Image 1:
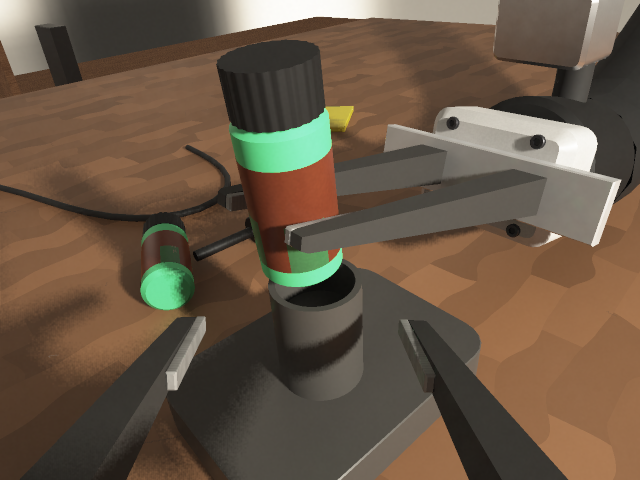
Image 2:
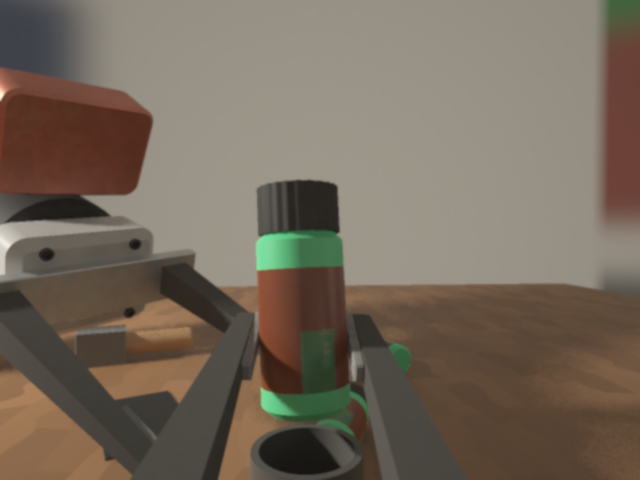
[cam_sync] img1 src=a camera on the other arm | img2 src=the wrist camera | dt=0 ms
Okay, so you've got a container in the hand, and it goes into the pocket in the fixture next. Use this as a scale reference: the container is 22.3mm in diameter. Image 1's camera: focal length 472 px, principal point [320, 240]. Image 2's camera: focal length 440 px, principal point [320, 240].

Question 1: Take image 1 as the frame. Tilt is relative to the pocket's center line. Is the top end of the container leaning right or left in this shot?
Left.
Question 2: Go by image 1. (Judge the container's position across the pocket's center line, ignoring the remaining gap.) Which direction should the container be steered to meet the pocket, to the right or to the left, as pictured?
It should be steered to the right.
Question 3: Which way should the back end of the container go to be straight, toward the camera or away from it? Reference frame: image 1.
Away from the camera, by 6°.
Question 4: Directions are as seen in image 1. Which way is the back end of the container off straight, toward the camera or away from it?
Toward the camera, by 6°.
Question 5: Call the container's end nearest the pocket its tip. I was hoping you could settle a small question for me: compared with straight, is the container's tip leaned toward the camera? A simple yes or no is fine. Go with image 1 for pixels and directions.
No
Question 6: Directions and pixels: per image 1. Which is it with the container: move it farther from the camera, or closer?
Move it farther from the camera, 2.5 mm.
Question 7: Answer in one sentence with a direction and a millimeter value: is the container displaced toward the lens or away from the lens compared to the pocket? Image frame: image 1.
It is displaced 2.5 mm toward the lens.
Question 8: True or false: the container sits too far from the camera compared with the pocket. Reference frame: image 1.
False
